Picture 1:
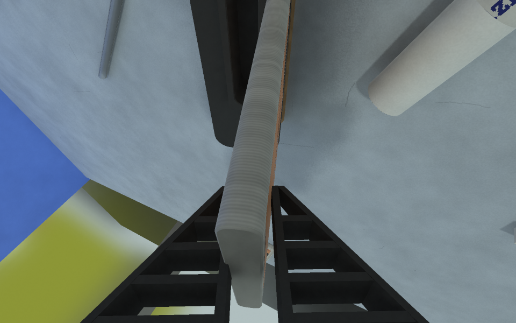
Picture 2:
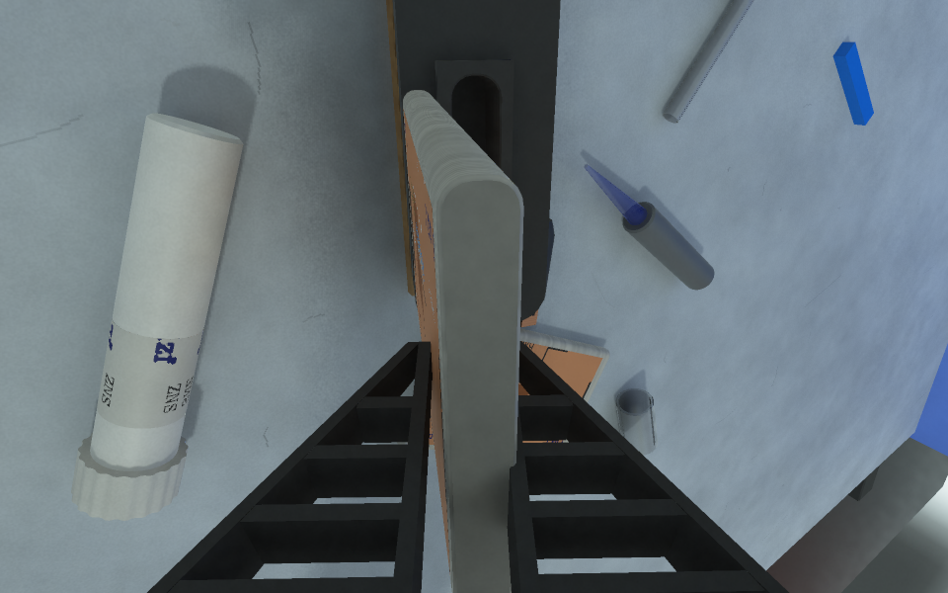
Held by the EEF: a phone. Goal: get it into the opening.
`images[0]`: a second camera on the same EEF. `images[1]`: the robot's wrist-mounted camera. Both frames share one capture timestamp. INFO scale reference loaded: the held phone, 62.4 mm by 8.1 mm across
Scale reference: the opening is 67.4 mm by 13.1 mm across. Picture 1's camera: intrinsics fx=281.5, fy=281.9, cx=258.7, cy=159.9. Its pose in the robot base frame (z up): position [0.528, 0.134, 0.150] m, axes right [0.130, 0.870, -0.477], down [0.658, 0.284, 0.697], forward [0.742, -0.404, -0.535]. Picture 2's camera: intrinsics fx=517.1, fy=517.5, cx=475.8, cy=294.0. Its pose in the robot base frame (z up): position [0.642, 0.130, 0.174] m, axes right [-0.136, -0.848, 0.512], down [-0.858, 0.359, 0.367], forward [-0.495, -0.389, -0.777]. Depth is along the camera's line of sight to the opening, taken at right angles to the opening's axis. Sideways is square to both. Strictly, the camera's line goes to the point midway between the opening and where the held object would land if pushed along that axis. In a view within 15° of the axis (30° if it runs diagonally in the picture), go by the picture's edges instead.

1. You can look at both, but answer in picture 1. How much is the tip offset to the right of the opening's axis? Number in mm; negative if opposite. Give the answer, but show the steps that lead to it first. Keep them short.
Tip at [277, 51], opening at [244, 50]
Gap along the axis ≈ 0.3 mm
Pushed straight in, it lands at [277, 51]
Its miss has a component of 32.9 px to the right
Scale that way ≈ 2.18 px/mm
Offset = 32.9 / 2.18 = 15.1 mm
Answer: 15.1
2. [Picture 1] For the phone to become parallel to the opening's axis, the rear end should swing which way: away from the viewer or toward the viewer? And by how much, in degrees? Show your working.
Tip at [277, 51]
50 mm back along its center line: [266, 130]
If it were straight, that would be at [266, 130]
The difference has a component of 0.0 px toward the viewer
At about 1.99 px/mm, that's 0.0 / 1.99 = 0.0 mm
Its rear end leans asin(0.0 / 50) = 0° that way
Answer: 0 deg
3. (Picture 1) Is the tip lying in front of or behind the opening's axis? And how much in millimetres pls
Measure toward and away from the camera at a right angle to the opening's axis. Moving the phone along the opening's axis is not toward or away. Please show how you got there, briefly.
Picture 1: tip at [277, 51], opening at [244, 50]
Picture 2: tip at [424, 206], opening at [477, 201]
Let g be the gap along the axis, d the offset away from picture 1's camera, and s the offset to the right in picture 1
s ≈ 15.1 mm
In picture 1 it looks -3.9 mm out along the axis: 0.54 g + 0.84 d - 0.08 s = -3.9
In picture 2 it looks -6.6 mm out along the axis: 0.31 g - 0.73 d - 0.61 s = -6.6
Solving: g = 0.3 mm, d = -3.4 mm
Answer: In front, 3.4 mm
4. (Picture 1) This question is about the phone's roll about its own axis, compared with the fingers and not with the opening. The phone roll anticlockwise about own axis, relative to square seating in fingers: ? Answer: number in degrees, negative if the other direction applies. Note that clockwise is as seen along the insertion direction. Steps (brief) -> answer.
Across its tip, its midline runs from [269, 51] to [285, 52]
Square in the fingers, that would run from [269, 50] to [285, 52]
So it's rolled about 1° anticlockwise
Answer: 1
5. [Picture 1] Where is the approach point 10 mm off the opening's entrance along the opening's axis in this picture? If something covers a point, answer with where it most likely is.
[240, 62]
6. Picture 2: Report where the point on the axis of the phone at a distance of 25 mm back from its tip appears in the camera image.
[430, 235]
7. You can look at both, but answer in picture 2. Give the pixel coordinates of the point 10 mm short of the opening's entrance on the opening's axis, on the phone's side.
[483, 211]
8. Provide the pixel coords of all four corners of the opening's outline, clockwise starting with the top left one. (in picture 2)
[451, 76], [500, 75], [498, 303], [457, 306]
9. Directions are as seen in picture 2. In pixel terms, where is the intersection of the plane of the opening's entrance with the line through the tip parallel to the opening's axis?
[423, 206]
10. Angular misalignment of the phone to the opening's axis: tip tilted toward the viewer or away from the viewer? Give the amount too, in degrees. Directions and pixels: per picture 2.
0 deg
